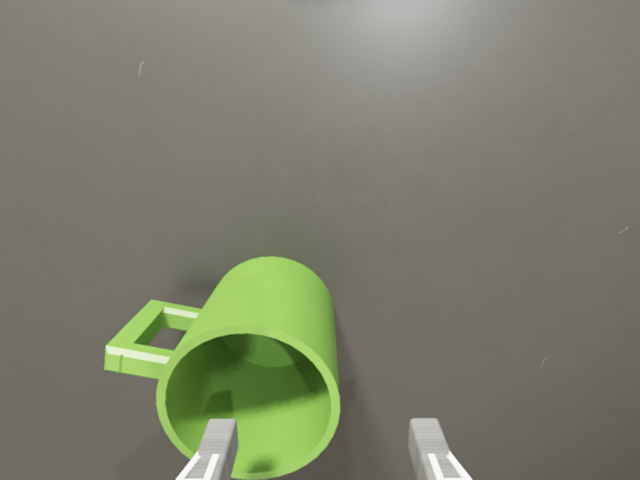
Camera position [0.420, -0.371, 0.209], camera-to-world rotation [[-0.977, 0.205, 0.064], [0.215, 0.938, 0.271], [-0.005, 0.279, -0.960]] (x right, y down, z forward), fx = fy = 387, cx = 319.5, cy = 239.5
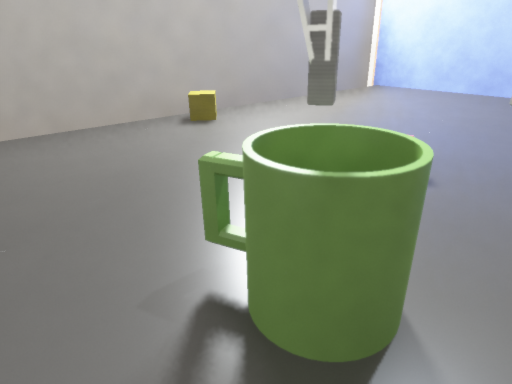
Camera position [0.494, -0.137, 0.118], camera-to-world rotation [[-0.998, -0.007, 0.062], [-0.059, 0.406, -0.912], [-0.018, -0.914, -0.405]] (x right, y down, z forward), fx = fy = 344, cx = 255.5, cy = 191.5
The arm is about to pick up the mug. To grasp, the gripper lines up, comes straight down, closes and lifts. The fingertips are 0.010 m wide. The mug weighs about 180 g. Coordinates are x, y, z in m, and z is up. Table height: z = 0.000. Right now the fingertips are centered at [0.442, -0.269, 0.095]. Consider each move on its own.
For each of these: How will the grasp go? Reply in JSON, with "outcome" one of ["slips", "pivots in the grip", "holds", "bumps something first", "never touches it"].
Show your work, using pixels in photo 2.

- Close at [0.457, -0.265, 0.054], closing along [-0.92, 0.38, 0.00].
Open fingertips: [297, 197] and [452, 224]
Their height above the table: 0.054 m
Way in: clear.
The fingers overlap it by 0.026 m from their tips.
Width at the pads: 0.004 m
Once gripped, the pads press on it about 5° from head-on.
Weight: about 180 g
Center of mass: [312, 237], 0.041 m horizontally from the middle of where it's gripped
The pads can hold that.
Answer: {"outcome": "holds"}

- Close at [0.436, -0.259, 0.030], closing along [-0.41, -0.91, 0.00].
Open fingertips: [405, 316] and [420, 234]
Their height above the table: 0.030 m
Way in: clear.
The fingers overlap it by 0.050 m from their tips.
They meet a corner or a slope.
That's too steep for friction to hold.
Answer: {"outcome": "slips"}

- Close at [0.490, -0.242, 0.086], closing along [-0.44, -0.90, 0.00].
Open fingertips: [238, 184] and [322, 130]
Their height above the table: 0.086 m
Way in: clear.
Between the pads: nothing. They close 0.006 m short of it.
Answer: {"outcome": "never touches it"}

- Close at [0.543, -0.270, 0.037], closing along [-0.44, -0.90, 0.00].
Open fingertips: [114, 273] and [208, 210]
Their height above the table: 0.037 m
Way in: a finger hits the mug at [213, 156].
Answer: {"outcome": "bumps something first"}
